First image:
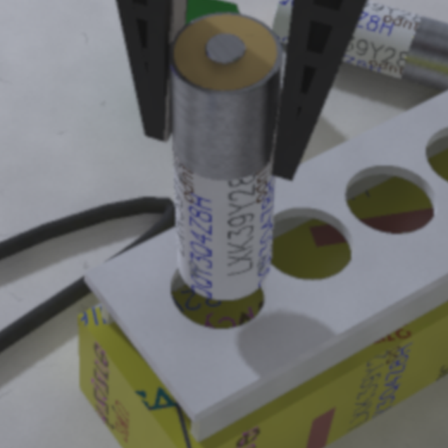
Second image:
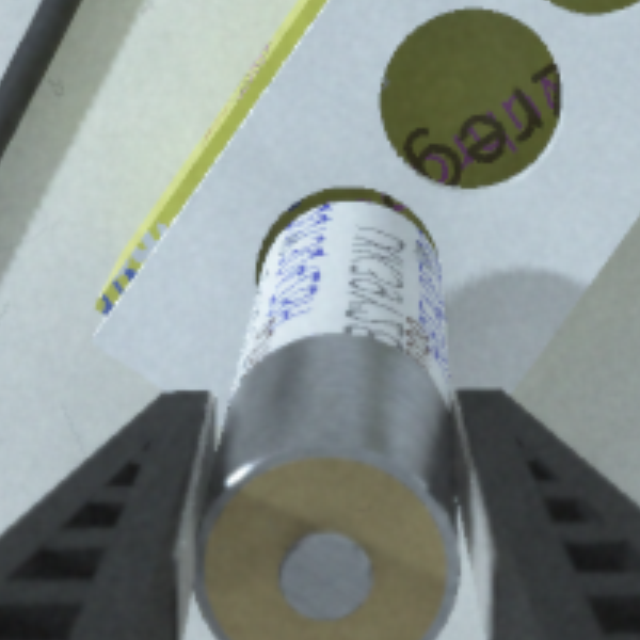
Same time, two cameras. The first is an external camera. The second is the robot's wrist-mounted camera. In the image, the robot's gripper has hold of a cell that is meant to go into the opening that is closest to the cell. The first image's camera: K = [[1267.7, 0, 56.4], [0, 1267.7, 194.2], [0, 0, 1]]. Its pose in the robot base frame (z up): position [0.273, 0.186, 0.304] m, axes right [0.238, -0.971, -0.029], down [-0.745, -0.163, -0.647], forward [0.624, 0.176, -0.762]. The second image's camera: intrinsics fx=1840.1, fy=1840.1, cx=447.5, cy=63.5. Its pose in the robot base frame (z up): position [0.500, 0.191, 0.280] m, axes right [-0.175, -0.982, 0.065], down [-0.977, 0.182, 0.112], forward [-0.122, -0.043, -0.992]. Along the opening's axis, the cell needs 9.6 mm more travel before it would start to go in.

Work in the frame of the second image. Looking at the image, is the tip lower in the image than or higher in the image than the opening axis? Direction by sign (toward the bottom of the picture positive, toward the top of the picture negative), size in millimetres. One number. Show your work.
Tip at (352, 288), opening at (348, 277)
Gap along the axis ≈ 9.6 mm
Pushed straight in, it lands at (351, 269)
Its miss has a component of 8.2 px toward the top of the picture
Scale that way ≈ 8.16 px/mm
Offset = 8.2 / 8.16 = 1.0 mm
Answer: -1.0
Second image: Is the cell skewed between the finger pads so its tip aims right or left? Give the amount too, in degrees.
2° right
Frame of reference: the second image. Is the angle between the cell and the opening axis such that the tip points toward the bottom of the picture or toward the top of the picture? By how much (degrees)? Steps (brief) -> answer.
Tip at (352, 288)
50 mm back along its center line: (335, 466)
If it were straight, that would be at (359, 420)
The difference has a component of 46.4 px toward the bottom of the picture
At about 10.99 px/mm, that's 46.4 / 10.99 = 4.2 mm
Its tail end leans asin(4.2 / 50) = 5° that way, so its tip points toward the top of the picture
Answer: 5° up
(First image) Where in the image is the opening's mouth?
(218, 289)
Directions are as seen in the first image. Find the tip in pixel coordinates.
(224, 262)
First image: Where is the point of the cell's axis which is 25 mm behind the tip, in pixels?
(224, 196)
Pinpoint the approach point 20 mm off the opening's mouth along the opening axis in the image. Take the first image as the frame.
(224, 236)
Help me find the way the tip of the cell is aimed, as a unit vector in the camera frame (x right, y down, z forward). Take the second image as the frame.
[-0.02, -0.20, 0.98]
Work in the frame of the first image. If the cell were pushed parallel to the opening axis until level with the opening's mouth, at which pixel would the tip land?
(221, 286)
